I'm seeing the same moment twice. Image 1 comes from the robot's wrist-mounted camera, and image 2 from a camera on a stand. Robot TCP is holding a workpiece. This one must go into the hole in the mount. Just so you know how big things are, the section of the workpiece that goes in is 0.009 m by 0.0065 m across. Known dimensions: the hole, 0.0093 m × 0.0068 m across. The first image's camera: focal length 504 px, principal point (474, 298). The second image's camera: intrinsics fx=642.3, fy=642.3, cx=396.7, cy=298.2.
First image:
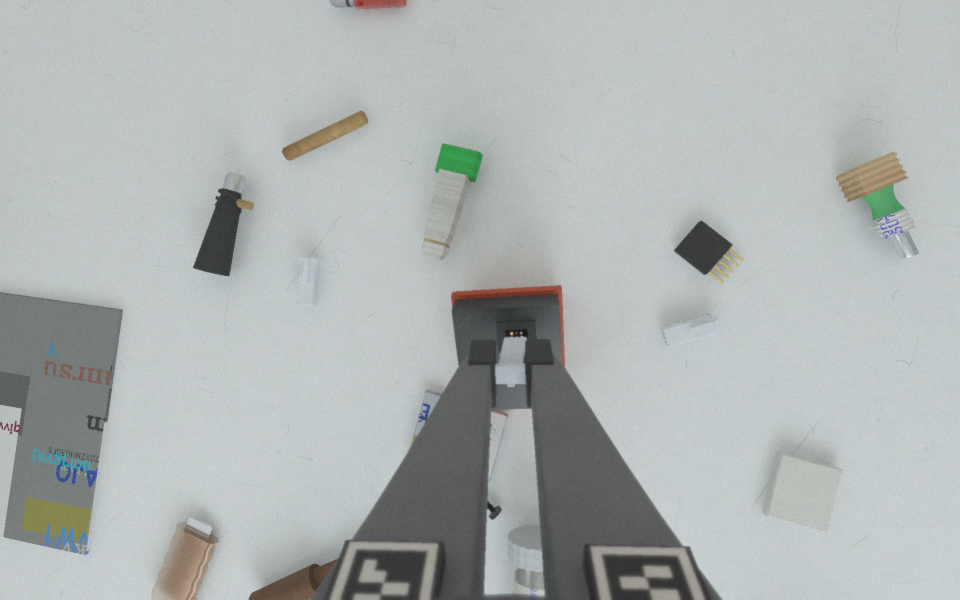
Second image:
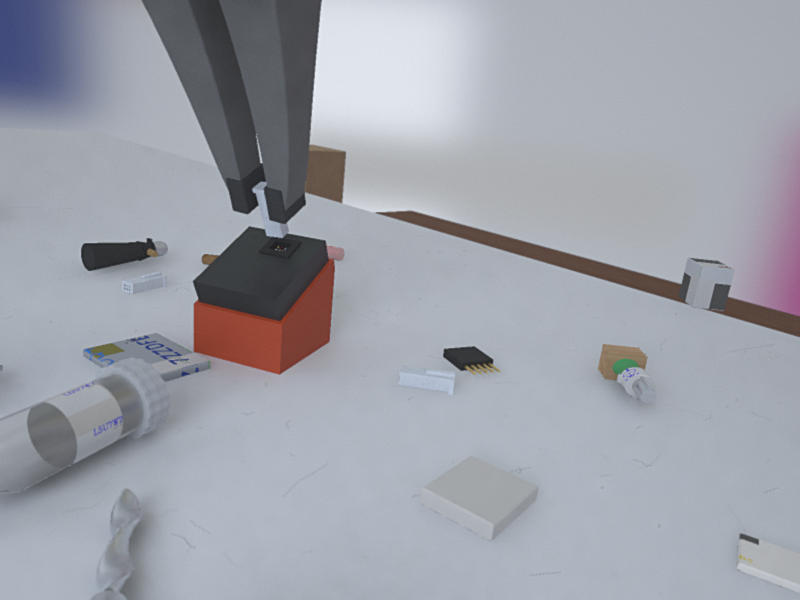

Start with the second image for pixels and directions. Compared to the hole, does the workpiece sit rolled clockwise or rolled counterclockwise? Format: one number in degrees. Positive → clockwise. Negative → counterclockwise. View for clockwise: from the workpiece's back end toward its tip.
0

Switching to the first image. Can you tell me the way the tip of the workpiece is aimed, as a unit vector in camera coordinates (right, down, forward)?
[0.16, -0.35, 0.92]

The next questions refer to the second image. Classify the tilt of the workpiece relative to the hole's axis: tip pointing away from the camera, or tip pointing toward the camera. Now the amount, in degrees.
3 degrees toward

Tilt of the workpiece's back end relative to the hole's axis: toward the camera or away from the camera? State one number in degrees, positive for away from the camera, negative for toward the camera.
3

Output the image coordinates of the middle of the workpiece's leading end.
(277, 233)

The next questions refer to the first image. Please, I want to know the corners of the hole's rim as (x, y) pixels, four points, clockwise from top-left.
(504, 330), (527, 328), (528, 344), (505, 345)

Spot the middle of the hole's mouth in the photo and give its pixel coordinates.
(516, 337)

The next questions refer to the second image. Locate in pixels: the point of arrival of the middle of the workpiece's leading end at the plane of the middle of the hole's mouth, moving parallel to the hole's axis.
(280, 246)

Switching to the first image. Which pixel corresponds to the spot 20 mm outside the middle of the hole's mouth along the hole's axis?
(515, 360)

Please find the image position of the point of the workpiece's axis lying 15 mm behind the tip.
(512, 362)

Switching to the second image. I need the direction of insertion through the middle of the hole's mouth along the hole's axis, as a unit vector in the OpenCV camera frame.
[0.05, 0.78, 0.63]

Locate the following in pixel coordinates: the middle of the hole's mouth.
(280, 246)

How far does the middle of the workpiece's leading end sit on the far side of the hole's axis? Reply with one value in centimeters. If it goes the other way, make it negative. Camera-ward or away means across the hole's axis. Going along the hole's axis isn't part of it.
0.01

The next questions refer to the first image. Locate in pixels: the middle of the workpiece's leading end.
(516, 344)

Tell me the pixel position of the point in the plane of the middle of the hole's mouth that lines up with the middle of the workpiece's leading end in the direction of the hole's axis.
(516, 336)

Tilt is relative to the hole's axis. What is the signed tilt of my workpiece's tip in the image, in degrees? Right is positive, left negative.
3°

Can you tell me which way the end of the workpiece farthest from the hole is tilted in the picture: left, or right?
Left
